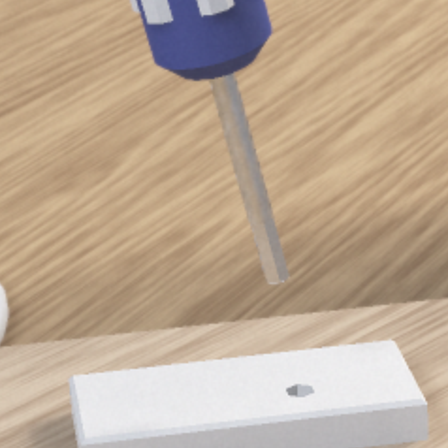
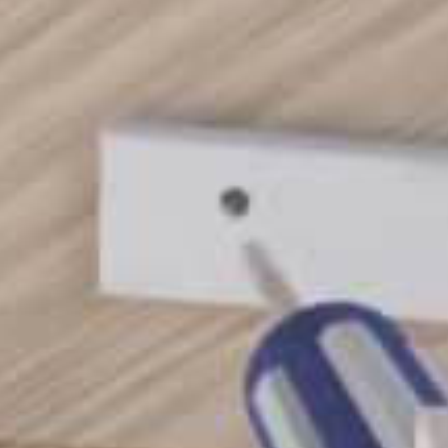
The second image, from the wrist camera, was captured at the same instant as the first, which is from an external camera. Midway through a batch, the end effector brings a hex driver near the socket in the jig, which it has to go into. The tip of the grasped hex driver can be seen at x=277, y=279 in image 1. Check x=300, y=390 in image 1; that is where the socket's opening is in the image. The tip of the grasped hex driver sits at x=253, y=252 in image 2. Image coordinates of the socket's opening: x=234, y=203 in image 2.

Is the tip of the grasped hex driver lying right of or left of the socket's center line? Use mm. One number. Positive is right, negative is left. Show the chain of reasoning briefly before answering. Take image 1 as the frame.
Tip at x=277, y=279, socket at x=300, y=390
Gap along the axis ≈ 18.4 mm
Pushed straight in, it lands at x=283, y=391
Its miss has a component of 17.0 px left
Scale that way ≈ 6.68 px/mm
Offset = 17.0 / 6.68 = 2.5 mm
=> -2.5

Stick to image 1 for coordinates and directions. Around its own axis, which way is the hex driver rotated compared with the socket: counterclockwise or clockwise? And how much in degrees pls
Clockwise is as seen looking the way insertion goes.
Can't tell exactly from this view: probably between 25° clockwise and 9° counterclockwise. A closer look or another angle would help.

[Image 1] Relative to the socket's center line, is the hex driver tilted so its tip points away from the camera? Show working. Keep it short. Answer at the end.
If it were straight, the hex driver would be seen about 66° from end-on
It's seen about 65° from end-on
Its rear end leans 66 - 65 = 1° towards the camera, so its tip points away from the camera
=> Yes

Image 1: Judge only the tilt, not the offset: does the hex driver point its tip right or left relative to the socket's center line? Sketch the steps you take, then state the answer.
Tip at x=277, y=279
30 mm back along its center line: x=225, y=90
If it were straight, that would be at x=269, y=82
The difference has a component of 43.5 px left
At about 7.18 px/mm, that's 43.5 / 7.18 = 6.1 mm
Its rear end leans asin(6.1 / 30) = 12° that way, so its tip points right
=> Right
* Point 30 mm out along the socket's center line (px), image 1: x=292, y=204
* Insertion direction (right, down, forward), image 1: [0.03, 0.90, 0.43]
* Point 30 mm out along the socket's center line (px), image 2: x=230, y=282
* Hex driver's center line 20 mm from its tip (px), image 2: x=290, y=316
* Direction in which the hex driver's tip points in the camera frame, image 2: [-0.20, -0.53, 0.83]
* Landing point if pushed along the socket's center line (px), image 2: x=253, y=207
